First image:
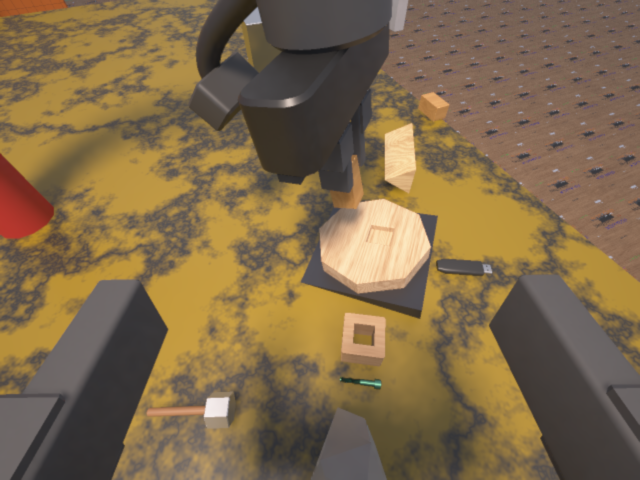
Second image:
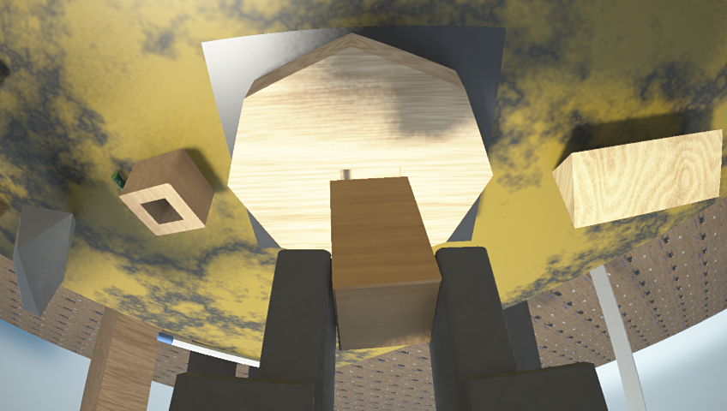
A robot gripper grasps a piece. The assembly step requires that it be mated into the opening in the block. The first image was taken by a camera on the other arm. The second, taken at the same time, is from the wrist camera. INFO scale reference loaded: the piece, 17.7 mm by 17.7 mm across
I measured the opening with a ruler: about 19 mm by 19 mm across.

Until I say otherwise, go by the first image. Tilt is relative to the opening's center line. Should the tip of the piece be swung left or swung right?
It should be swung left.

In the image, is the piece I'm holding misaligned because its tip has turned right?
Yes

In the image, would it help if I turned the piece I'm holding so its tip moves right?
No

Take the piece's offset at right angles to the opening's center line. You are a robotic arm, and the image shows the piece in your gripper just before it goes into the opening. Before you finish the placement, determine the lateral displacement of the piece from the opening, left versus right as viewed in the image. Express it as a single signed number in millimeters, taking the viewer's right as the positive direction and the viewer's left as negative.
-22.3 mm

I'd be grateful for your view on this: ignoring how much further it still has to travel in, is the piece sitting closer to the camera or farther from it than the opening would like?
farther

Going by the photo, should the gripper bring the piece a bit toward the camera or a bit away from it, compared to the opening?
A bit toward the camera, 5.7 mm.

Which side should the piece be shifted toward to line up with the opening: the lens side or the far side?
the lens side

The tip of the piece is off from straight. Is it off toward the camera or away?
toward
